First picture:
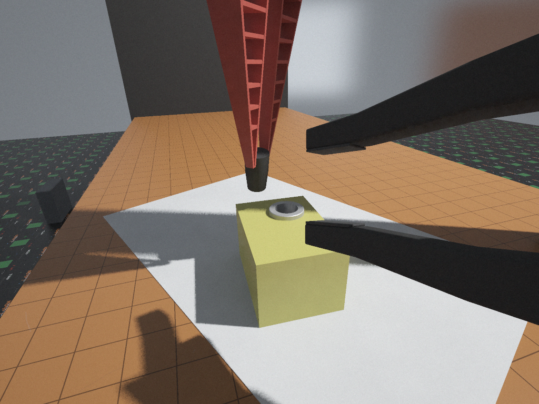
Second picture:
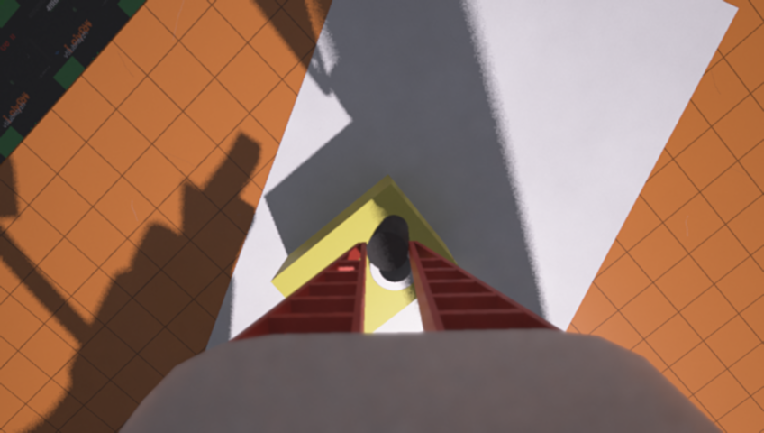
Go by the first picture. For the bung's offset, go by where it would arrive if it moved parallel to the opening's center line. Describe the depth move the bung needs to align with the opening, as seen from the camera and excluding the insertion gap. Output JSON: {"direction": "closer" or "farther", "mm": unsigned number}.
{"direction": "closer", "mm": 9}
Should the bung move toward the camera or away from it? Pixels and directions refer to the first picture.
toward
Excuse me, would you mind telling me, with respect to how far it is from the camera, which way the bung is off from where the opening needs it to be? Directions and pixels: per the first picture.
Too far from the camera
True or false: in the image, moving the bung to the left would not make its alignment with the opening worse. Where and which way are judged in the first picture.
False
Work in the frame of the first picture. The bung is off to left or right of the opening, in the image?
Left
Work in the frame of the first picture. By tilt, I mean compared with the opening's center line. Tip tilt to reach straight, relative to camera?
10.9° toward the camera.
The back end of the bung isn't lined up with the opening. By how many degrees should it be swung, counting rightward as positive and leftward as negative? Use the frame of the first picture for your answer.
-2.8°
